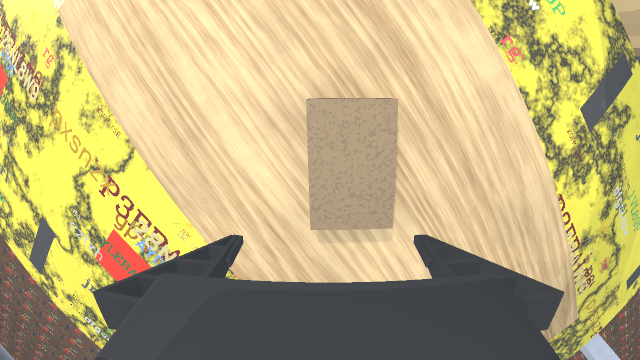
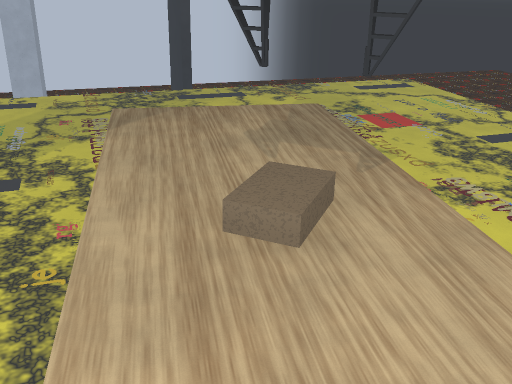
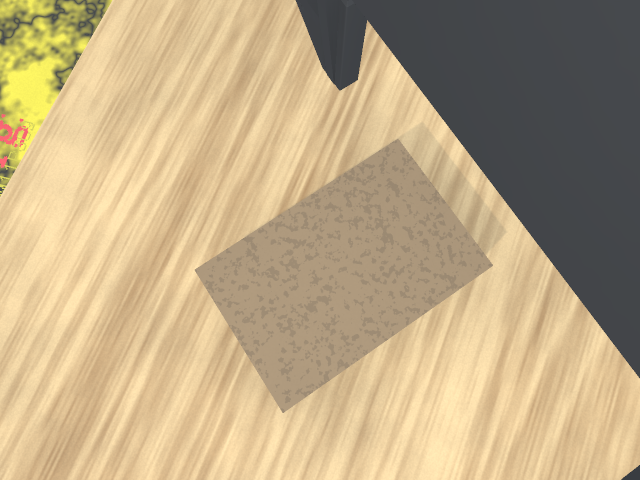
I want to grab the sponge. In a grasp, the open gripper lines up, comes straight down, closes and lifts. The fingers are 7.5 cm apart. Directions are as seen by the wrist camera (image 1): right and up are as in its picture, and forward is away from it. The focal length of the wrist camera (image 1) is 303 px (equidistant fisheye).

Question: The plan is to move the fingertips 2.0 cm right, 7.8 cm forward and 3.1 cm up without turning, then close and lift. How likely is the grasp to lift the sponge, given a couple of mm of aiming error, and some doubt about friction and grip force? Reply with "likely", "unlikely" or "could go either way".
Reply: unlikely

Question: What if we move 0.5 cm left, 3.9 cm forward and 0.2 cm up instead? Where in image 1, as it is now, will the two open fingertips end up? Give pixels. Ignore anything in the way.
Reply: (251, 221) and (384, 222)

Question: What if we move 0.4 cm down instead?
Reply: (243, 247) and (413, 247)
